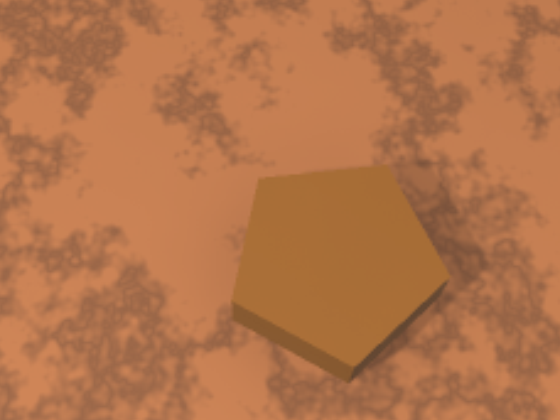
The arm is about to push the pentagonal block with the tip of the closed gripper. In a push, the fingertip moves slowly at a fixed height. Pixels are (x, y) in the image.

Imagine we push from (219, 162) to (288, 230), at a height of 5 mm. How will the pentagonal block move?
It slides along with almost no turn.
